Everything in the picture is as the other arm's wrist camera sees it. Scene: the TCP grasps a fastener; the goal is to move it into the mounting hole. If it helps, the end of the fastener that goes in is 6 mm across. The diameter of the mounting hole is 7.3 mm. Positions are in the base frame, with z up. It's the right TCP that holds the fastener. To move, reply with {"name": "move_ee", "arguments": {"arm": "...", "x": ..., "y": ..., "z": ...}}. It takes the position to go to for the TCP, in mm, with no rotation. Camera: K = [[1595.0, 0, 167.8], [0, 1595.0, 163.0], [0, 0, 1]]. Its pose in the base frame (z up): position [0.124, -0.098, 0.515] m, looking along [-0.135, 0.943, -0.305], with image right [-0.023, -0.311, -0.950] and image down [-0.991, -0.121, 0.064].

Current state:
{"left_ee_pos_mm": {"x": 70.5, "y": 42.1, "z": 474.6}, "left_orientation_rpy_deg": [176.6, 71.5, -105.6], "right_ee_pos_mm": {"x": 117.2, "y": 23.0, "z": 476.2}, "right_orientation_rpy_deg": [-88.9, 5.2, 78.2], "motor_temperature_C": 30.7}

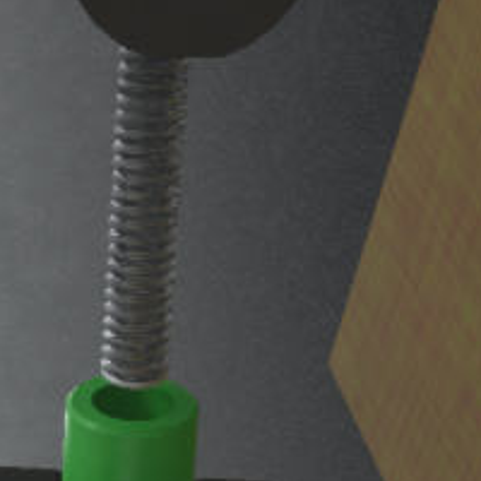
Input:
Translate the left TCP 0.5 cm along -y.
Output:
{"name": "move_ee", "arguments": {"arm": "left", "x": 70.5, "y": 37.1, "z": 474.6}}
